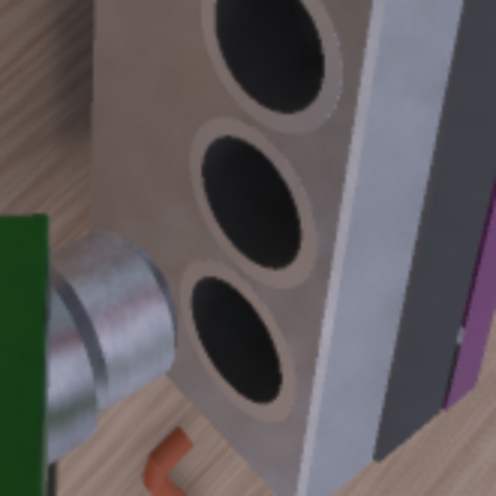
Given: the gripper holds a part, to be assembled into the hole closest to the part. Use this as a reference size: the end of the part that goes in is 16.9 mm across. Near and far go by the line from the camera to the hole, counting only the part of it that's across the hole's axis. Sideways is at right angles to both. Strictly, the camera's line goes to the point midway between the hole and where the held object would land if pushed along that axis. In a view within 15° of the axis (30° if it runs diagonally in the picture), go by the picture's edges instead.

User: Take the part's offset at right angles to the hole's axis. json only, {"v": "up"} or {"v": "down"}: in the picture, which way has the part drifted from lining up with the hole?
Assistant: {"v": "down"}
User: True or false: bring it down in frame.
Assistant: False
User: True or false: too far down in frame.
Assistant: True
